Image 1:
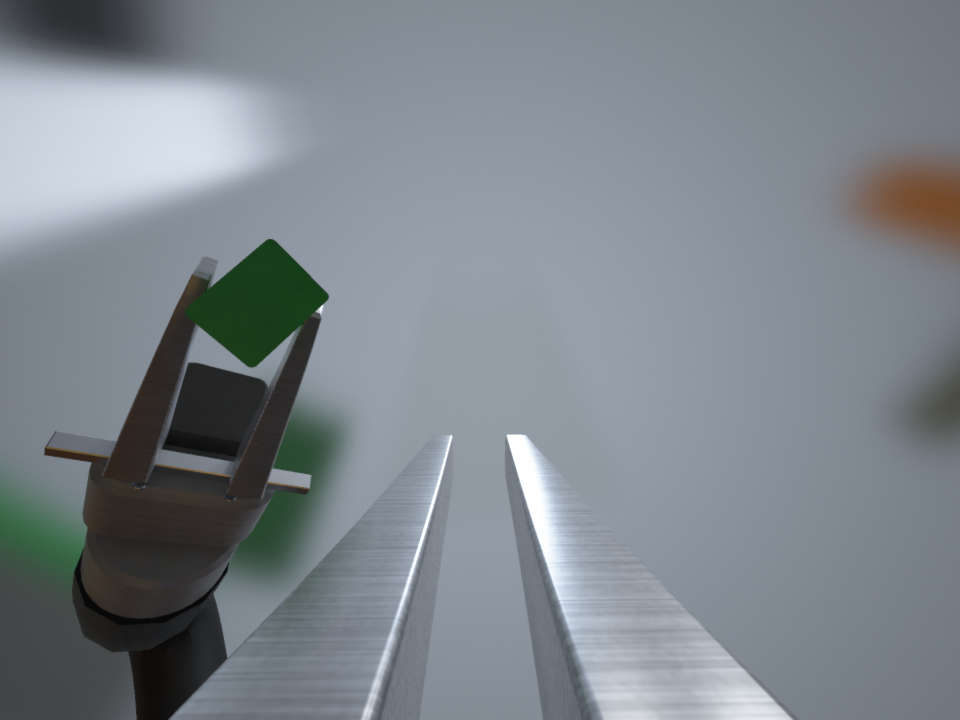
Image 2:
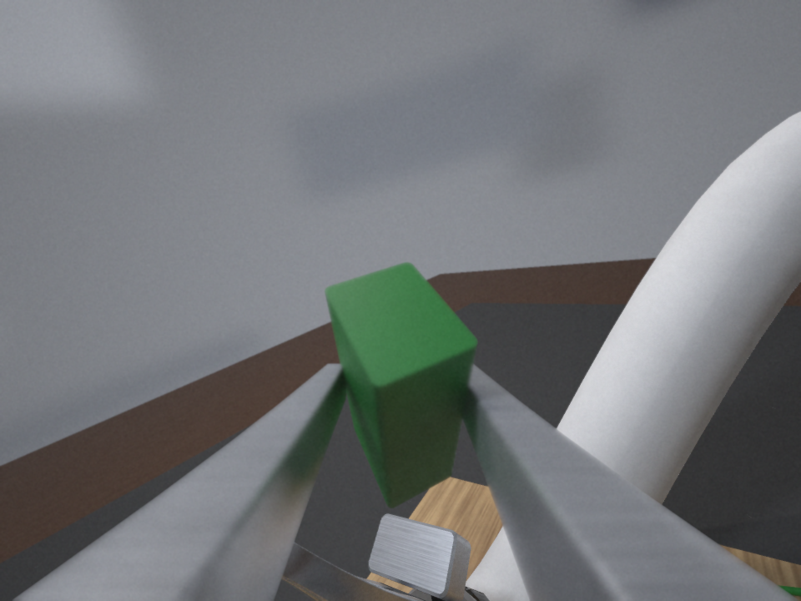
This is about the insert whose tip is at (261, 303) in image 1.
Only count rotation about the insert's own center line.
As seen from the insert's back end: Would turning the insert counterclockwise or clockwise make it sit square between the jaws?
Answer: clockwise

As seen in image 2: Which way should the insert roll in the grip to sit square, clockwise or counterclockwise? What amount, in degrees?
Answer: clockwise, 26°

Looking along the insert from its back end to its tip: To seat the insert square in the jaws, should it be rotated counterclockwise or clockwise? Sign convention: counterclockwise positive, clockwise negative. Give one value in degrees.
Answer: -26

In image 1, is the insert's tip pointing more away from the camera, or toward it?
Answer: toward

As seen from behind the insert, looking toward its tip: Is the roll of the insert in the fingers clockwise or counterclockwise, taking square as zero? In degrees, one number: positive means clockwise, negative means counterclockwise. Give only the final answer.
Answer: -26
